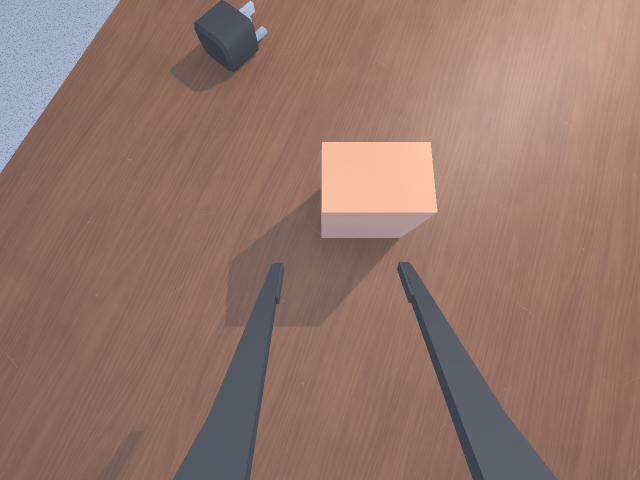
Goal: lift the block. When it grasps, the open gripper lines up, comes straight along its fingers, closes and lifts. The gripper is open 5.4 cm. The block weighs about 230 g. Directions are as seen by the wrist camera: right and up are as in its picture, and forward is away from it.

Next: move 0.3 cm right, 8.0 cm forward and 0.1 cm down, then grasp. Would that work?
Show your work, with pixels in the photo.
Open fingertips: (302, 257) and (371, 256)
Their height above the table: 2.5 cm
Way in: clear.
Between the pads: nothing. They close 2.4 cm short of it.
Answer: No
